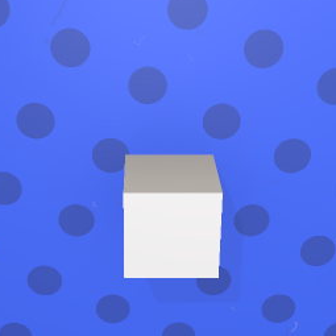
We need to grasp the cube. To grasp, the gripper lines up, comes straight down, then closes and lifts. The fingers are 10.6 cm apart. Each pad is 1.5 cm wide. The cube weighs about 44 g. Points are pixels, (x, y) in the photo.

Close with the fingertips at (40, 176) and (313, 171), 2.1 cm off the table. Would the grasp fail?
No.
